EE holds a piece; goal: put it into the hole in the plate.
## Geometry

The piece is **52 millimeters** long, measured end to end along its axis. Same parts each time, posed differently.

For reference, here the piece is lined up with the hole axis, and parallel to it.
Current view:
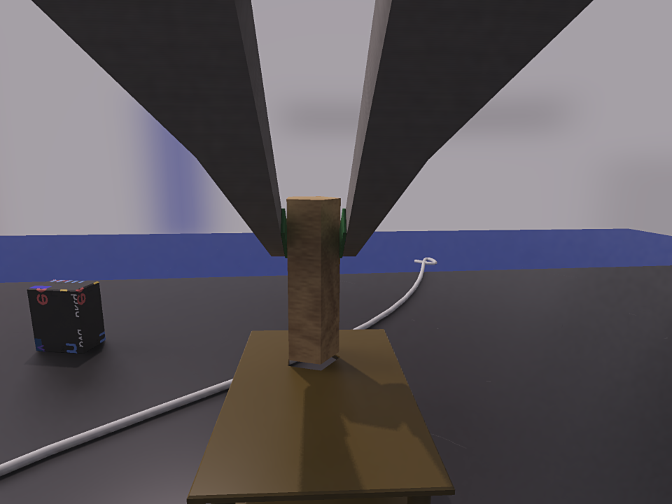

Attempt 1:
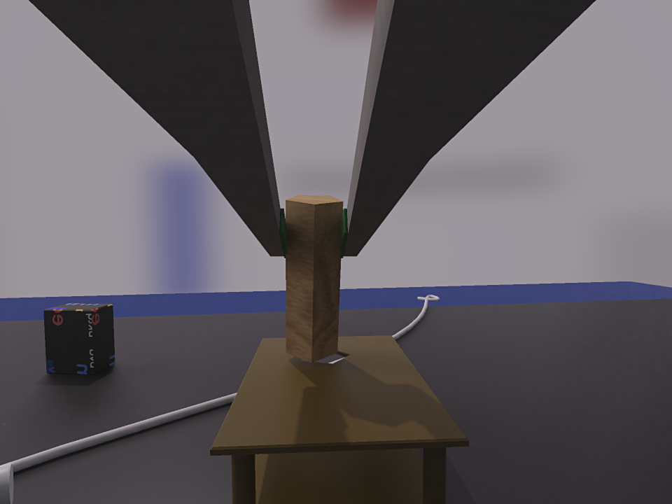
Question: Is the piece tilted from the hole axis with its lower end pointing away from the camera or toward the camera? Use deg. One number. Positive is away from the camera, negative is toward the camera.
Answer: 14

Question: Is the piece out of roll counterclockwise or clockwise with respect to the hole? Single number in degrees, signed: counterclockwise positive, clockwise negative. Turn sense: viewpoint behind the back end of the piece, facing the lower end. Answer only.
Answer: -18

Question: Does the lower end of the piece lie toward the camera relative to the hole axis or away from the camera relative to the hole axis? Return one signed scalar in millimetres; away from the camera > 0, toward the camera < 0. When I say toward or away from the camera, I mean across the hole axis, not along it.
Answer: -0.9
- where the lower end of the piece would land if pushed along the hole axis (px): x=311, y=356

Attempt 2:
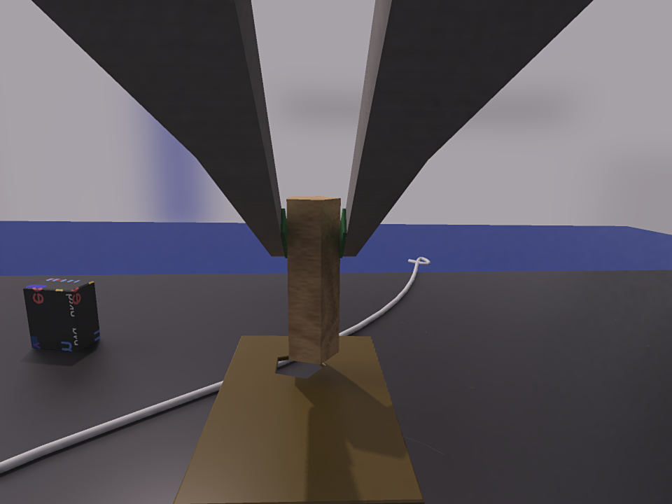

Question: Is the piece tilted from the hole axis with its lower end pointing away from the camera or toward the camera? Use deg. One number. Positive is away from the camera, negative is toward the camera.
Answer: -1

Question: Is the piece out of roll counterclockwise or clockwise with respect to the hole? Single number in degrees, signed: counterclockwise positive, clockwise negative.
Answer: 0

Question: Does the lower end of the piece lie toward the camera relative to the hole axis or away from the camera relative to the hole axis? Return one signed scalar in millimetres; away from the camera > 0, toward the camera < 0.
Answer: -4.0
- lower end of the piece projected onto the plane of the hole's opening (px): x=311, y=370

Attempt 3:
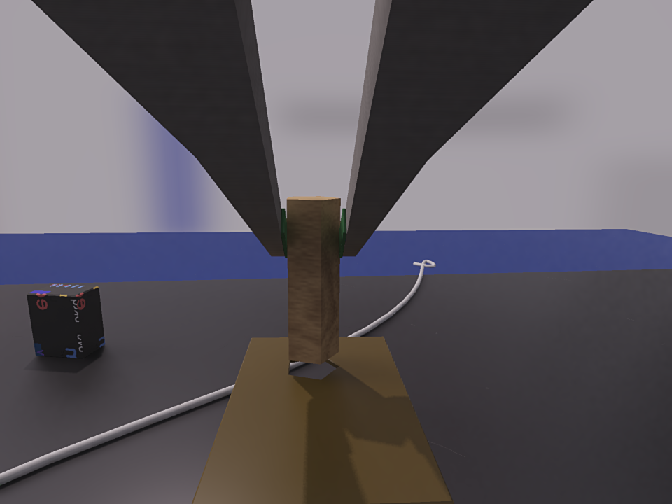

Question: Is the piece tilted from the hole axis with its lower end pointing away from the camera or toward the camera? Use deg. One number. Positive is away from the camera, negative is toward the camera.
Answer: 0

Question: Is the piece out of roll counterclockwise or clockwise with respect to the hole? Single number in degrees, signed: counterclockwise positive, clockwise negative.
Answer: 0

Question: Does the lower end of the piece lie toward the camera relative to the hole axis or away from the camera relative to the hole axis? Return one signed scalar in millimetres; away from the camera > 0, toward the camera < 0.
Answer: 0.1
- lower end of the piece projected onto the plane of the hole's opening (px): x=311, y=365

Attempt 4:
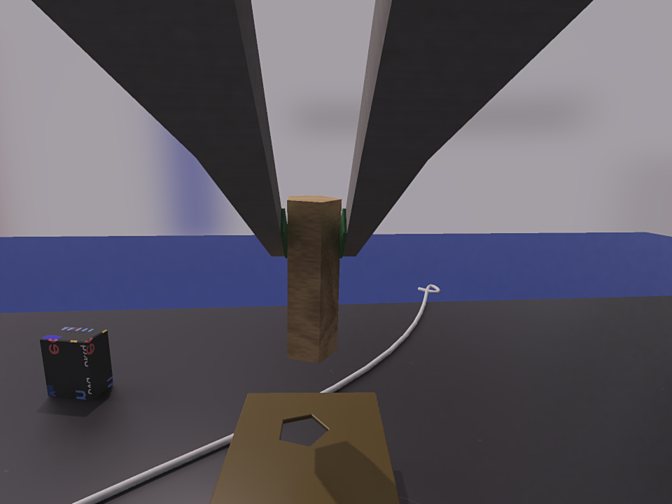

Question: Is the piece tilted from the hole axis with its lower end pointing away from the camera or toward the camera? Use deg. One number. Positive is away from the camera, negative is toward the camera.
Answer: 3

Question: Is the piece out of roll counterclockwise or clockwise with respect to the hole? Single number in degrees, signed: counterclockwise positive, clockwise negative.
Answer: 2

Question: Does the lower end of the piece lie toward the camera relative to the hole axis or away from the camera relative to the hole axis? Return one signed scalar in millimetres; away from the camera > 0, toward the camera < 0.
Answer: 0.6
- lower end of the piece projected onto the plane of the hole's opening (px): x=310, y=427

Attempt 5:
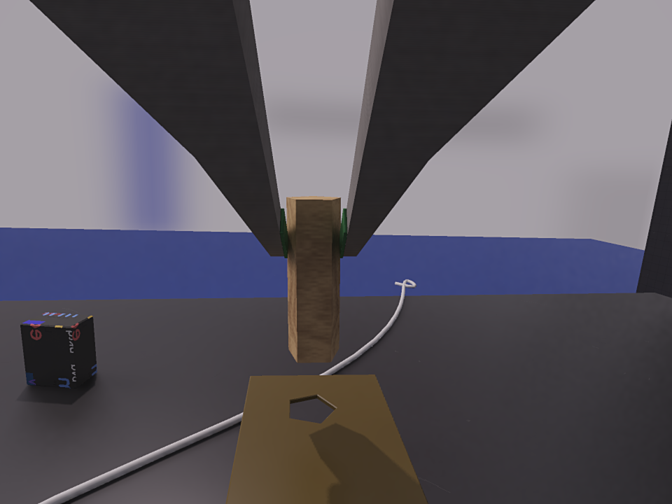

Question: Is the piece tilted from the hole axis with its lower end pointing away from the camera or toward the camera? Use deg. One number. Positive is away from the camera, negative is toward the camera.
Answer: 0

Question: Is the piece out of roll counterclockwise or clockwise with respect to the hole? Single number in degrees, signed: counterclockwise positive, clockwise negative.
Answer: 15

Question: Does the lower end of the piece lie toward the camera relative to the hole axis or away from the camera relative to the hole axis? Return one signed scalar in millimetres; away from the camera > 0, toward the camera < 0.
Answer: -5.3
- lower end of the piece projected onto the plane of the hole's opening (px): x=311, y=416

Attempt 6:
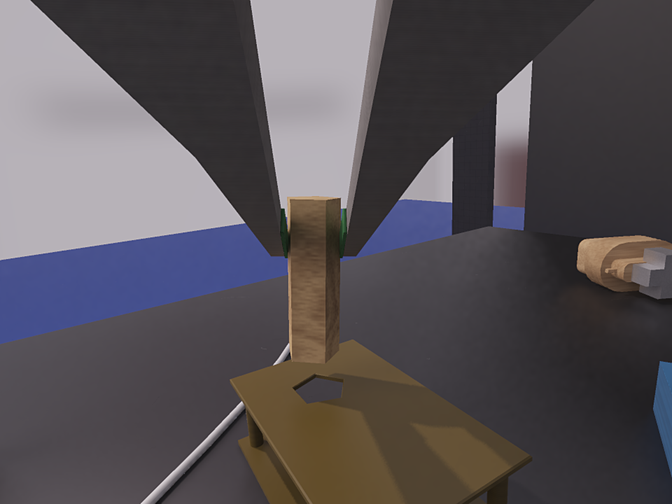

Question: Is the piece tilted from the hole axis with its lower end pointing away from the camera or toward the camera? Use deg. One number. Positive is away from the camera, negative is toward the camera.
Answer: -2

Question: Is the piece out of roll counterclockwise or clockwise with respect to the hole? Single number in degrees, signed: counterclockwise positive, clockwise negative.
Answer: -19

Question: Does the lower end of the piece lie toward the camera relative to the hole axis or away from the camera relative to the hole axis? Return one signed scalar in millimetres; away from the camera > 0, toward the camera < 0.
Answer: 3.0
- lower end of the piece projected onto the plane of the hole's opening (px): x=315, y=383

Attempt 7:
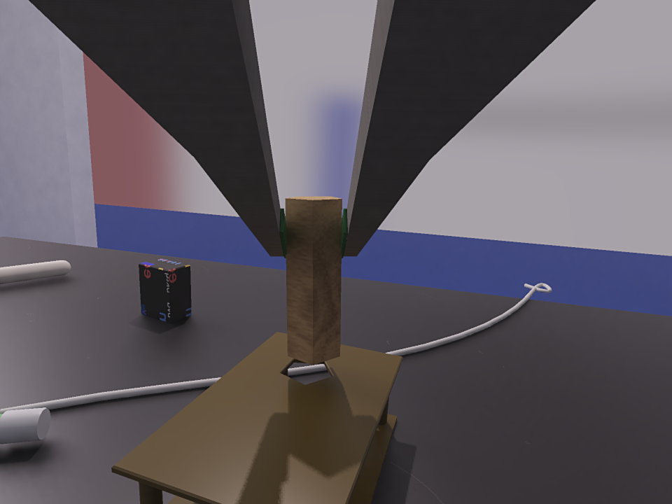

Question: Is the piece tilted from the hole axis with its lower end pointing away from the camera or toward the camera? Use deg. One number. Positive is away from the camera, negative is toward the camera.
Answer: -1

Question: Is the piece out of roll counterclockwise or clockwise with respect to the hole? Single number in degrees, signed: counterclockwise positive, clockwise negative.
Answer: 1

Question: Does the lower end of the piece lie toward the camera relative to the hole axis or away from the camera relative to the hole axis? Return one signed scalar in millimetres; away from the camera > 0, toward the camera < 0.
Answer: -1.0
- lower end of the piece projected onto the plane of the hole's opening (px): x=313, y=371
